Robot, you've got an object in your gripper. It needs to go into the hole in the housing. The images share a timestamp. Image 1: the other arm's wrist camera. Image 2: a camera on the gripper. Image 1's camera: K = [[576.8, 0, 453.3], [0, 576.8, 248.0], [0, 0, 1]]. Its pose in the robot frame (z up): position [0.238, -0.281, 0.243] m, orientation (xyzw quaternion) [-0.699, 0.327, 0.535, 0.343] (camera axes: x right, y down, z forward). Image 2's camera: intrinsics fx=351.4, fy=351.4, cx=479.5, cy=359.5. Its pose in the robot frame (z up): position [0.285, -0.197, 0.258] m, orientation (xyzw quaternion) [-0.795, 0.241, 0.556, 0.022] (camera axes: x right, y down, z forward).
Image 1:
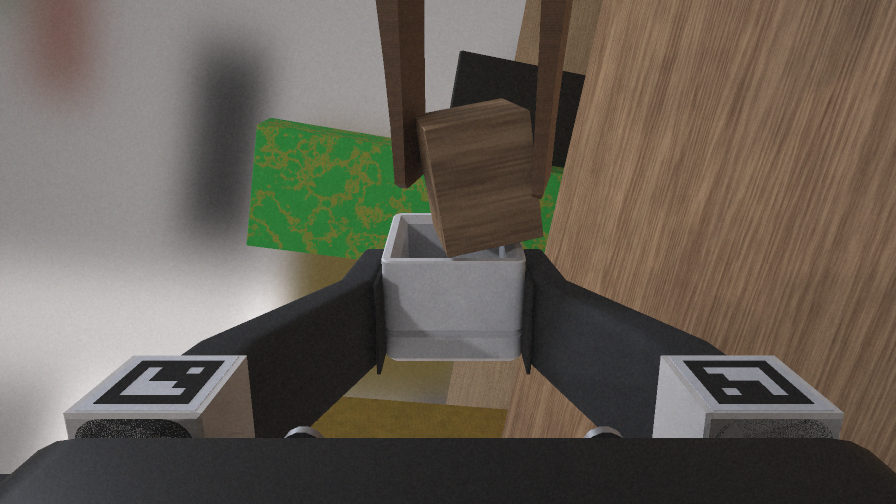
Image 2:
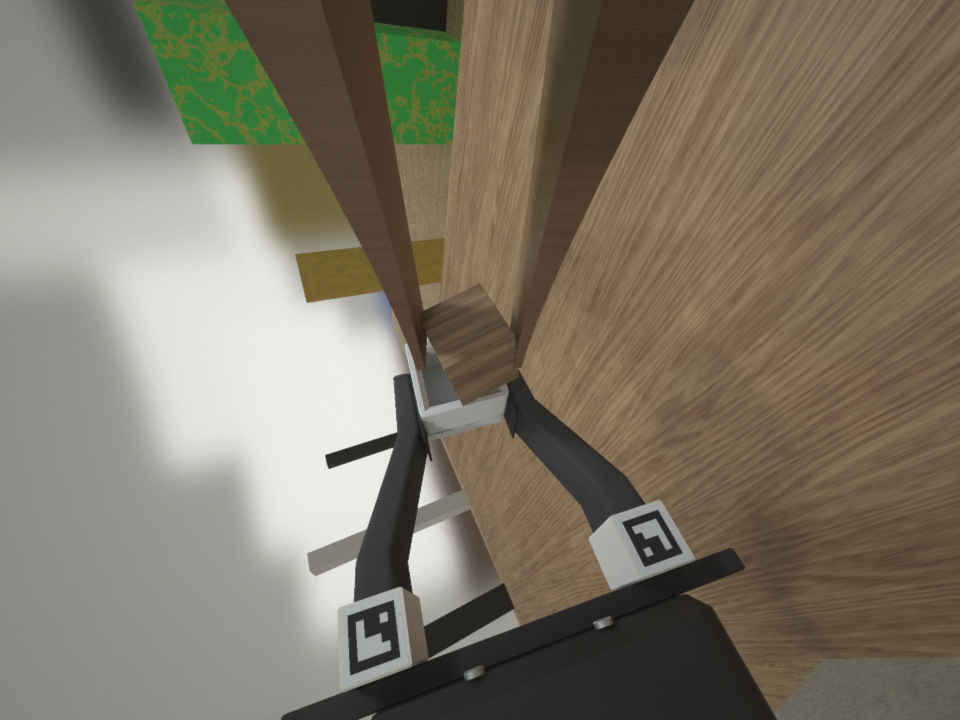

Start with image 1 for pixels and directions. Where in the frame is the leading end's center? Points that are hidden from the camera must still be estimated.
[484, 231]
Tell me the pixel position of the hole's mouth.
[453, 234]
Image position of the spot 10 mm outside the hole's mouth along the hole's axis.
[453, 197]
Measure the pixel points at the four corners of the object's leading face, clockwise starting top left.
[433, 226], [516, 208], [543, 237], [447, 258]
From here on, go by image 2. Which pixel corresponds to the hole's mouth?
[455, 367]
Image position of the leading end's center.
[477, 367]
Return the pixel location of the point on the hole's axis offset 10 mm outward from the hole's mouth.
[453, 353]
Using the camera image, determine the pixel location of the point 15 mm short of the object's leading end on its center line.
[470, 347]
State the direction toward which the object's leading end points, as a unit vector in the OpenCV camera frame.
[0.14, 0.47, 0.87]
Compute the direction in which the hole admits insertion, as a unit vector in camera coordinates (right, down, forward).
[-0.02, 0.51, 0.86]
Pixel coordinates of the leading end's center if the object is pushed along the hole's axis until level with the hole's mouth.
[477, 370]
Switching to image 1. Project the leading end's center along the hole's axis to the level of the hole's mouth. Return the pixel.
[484, 240]
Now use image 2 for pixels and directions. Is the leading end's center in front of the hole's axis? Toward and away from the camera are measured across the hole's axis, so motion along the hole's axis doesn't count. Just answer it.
yes
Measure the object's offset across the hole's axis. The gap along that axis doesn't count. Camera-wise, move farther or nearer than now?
Farther
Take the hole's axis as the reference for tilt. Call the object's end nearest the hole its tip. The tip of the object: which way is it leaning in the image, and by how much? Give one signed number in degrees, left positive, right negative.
-9°
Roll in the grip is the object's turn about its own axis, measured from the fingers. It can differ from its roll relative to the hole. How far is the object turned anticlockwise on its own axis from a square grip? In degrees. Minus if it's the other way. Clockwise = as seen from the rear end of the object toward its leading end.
25
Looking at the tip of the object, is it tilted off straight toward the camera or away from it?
Away
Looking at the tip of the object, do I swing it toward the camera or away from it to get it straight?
Toward
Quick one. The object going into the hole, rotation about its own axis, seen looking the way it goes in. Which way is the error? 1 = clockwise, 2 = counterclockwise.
2
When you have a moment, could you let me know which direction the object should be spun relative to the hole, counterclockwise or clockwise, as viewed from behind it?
Clockwise
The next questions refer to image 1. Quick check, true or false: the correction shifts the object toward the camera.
False
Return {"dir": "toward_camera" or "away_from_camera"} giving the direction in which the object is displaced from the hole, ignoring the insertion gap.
{"dir": "toward_camera"}
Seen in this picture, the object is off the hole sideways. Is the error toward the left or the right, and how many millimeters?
Toward the right, 7.9 mm
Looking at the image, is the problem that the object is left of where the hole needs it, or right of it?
It's right of it.
